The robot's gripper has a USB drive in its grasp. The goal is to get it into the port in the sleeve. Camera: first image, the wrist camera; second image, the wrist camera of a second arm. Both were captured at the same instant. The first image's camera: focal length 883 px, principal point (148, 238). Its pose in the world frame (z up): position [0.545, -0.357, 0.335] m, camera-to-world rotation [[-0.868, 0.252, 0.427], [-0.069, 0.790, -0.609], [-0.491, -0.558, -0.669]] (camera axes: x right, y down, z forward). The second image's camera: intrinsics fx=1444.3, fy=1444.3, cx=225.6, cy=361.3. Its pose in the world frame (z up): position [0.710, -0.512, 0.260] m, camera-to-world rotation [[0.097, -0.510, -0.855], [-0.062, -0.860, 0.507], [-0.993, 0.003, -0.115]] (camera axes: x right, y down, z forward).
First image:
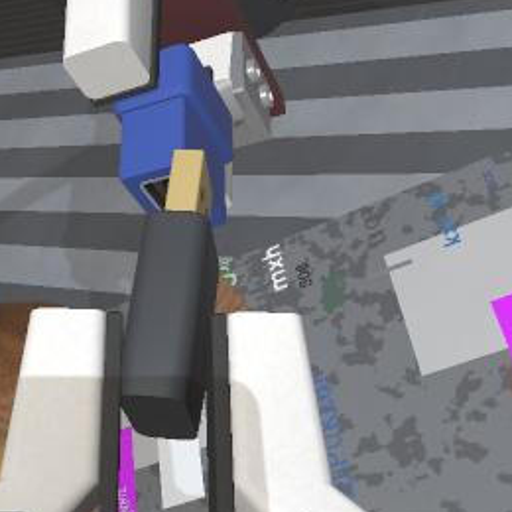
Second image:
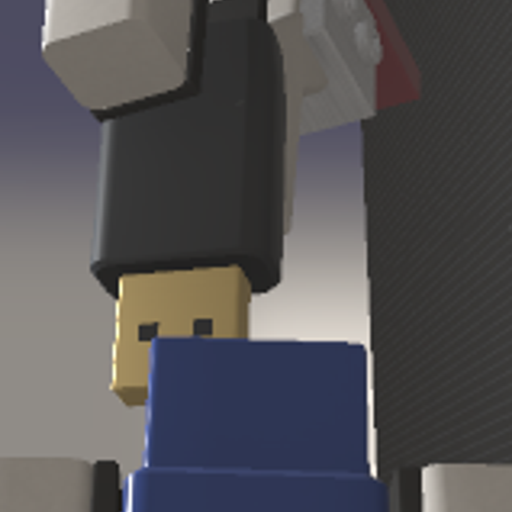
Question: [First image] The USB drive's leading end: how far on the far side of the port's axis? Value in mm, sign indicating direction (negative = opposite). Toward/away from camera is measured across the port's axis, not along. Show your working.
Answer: The first image: tip at (194, 172), port at (174, 202)
The second image: tip at (179, 395), port at (256, 369)
Let g be the gap along the axis, d the offset away from the first image's camera, and s the offset to the right in the first image
s ≈ 3.0 mm
In the first image it looks -4.7 mm out along the axis: 0.81 g + 0.58 d - 0.01 s = -4.7
In the second image it looks -7.2 mm across the axis (right is positive): 0.93 d + 0.37 s = -7.2
Solving: g = 0.6 mm, d = -8.9 mm
=> -8.9

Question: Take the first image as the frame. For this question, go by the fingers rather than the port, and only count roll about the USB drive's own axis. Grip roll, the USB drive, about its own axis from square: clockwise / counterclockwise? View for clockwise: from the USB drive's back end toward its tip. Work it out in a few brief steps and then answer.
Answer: Across its tip, its midline runs from (179, 171) to (208, 172)
Square in the fingers, that would run from (179, 170) to (208, 174)
So it's rolled about 11° counterclockwise
=> counterclockwise

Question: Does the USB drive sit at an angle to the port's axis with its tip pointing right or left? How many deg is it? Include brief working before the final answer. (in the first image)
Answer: Tip at (194, 172)
30 mm back along its center line: (167, 357)
If it were straight, that would be at (194, 353)
The difference has a component of 27.2 px left
At about 7.54 px/mm, that's 27.2 / 7.54 = 3.6 mm
Its back end leans asin(3.6 / 30) = 7° that way, so its tip points right
=> 7° right

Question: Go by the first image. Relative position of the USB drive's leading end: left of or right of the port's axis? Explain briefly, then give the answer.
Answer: Tip at (194, 172), port at (174, 202)
Gap along the axis ≈ 0.7 mm
Pushed straight in, it lands at (194, 168)
Its miss has a component of 19.5 px right
Scale that way ≈ 6.46 px/mm
Offset = 19.5 / 6.46 = 3.0 mm
=> right

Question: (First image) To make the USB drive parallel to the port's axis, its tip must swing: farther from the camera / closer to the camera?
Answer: farther

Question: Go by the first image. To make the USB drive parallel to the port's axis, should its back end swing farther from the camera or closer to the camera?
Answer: closer

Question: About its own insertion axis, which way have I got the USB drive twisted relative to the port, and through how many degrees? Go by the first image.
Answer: Clockwise, through 16 degrees.
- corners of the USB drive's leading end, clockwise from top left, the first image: (173, 148), (204, 148), (213, 194), (184, 193)
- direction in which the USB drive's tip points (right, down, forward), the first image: [0.14, -0.86, 0.48]
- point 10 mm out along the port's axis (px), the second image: (258, 276)
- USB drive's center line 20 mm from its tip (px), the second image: (189, 207)
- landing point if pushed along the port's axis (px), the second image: (178, 401)

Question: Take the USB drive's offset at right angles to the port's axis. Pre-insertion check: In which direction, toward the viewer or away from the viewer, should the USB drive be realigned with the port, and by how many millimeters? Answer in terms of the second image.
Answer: Toward the viewer, 6.3 mm

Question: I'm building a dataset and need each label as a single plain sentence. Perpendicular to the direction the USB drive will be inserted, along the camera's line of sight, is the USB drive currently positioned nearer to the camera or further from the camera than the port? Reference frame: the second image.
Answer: It is positioned further from the camera.

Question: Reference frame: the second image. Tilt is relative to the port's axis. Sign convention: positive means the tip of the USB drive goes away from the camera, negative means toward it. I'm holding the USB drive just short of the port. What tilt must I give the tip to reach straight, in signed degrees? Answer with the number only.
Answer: -8
